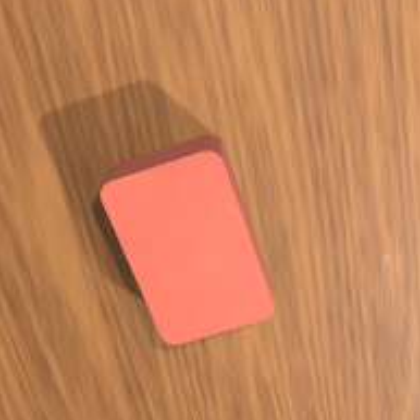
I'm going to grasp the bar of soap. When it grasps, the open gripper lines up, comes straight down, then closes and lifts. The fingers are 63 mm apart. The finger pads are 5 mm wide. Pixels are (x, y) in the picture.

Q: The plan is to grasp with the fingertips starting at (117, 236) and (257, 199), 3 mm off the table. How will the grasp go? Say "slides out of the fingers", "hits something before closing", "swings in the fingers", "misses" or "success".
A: success
